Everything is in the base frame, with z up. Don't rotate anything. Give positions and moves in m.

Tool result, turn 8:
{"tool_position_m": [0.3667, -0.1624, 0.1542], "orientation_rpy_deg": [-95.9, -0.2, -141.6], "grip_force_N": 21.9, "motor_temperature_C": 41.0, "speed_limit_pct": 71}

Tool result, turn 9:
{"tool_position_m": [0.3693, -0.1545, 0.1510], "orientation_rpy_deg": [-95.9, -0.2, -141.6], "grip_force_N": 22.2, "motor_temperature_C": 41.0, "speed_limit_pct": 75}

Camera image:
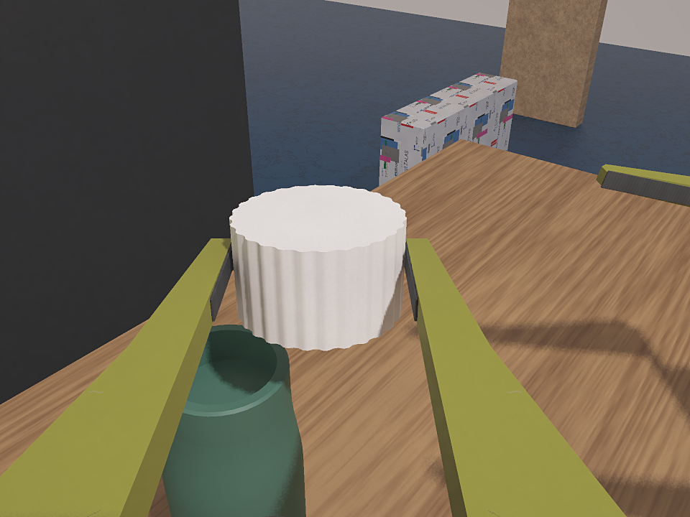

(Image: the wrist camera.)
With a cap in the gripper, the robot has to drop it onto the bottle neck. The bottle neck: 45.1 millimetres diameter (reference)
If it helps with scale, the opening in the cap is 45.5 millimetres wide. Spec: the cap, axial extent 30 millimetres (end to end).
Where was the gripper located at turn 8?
[0.3667, -0.1624, 0.1542]

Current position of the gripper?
[0.3693, -0.1545, 0.1510]

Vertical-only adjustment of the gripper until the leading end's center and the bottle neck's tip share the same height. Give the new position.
[0.3693, -0.1545, 0.1258]
